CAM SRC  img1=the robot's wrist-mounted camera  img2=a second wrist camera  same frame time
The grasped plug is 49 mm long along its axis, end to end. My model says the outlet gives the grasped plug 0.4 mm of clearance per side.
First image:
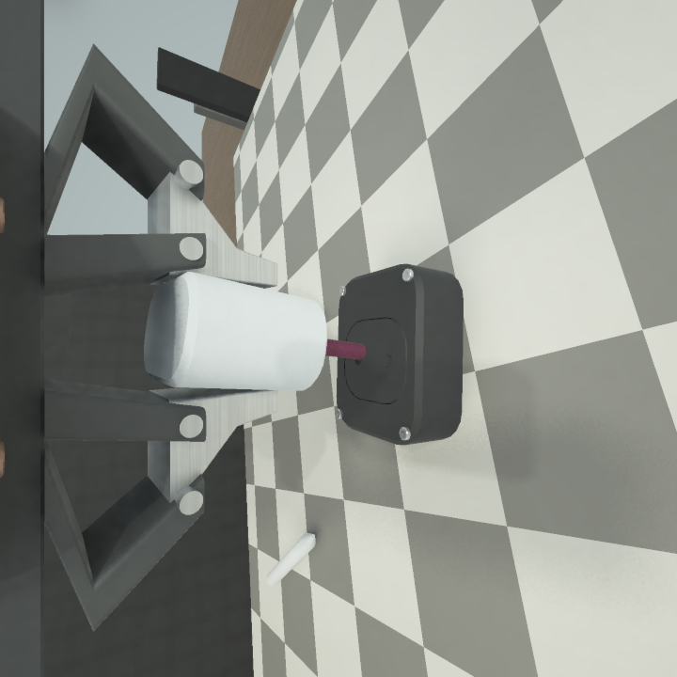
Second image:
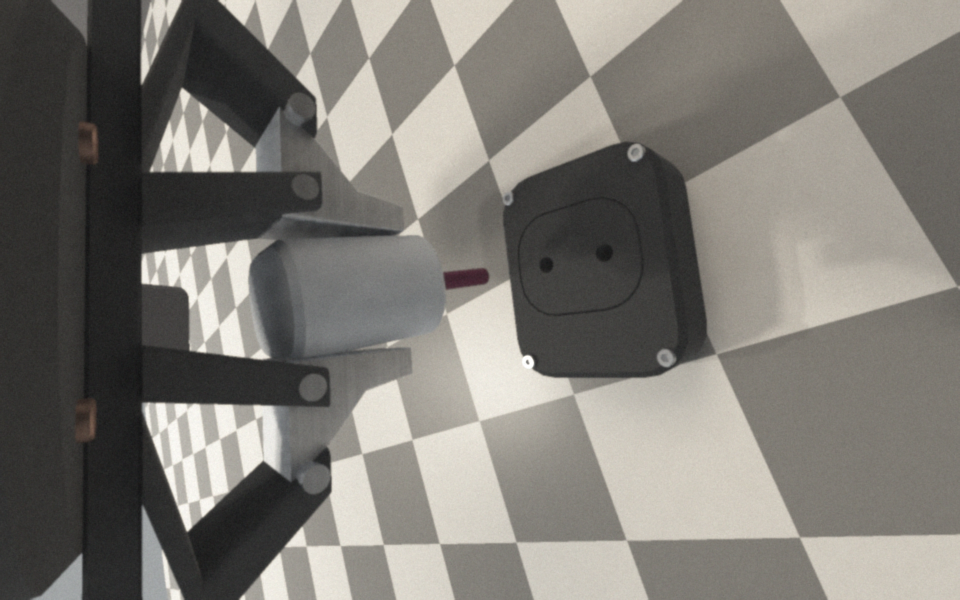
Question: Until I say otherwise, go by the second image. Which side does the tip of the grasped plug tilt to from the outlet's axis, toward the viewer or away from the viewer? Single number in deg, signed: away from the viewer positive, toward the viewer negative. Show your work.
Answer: Tip at (462, 280)
30 mm back along its center line: (359, 293)
If it were straight, that would be at (367, 281)
The difference has a component of 10.2 px away from the viewer
At about 2.55 px/mm, that's 10.2 / 2.55 = 4.0 mm
Its back end leans asin(4.0 / 30) = 8° that way, so its tip points toward the viewer
=> -8

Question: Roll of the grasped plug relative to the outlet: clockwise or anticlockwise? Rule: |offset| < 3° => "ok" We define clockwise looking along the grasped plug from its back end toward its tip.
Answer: ok

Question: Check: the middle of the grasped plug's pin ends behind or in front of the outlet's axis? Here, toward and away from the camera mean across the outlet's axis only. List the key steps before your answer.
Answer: The second image: tip at (462, 280), outlet at (573, 259)
The first image: tip at (339, 350), outlet at (372, 359)
Let g be the gap along the axis, d the offset away from the second image's camera, and s the offset downward in the second image
s ≈ 6.9 mm
In the second image it looks 29.2 mm out along the axis: 0.48 g + 0.88 d - 0.05 s = 29.2
In the first image it looks 9.6 mm out along the axis: 0.8 g - 0.58 d - 0.13 s = 9.6
Solving: g = 26.8 mm, d = 18.9 mm
=> Behind

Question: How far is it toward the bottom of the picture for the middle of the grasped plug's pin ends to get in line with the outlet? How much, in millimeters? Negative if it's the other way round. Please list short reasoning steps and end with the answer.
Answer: Tip at (462, 280), outlet at (573, 259)
Gap along the axis ≈ 26.8 mm
Pushed straight in, it lands at (519, 280)
Its miss has a component of 22.5 px toward the bottom of the picture
Scale that way ≈ 3.25 px/mm
Offset = 22.5 / 3.25 = 6.9 mm
=> -6.9

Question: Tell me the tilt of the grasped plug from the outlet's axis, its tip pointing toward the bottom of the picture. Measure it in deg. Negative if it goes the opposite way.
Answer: -6

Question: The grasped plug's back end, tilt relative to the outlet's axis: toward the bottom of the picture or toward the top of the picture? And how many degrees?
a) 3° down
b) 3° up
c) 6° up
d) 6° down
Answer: d
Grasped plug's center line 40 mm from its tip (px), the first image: (205, 333)
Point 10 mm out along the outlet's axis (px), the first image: (350, 359)
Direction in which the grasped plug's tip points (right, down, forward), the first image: [0.75, 0.12, 0.65]
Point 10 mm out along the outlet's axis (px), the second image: (555, 257)
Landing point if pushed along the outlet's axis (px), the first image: (407, 352)

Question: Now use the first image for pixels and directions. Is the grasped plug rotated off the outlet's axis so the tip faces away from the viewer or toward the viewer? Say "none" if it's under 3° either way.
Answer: Away

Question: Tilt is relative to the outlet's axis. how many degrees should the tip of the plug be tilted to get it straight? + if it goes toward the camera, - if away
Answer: +9°
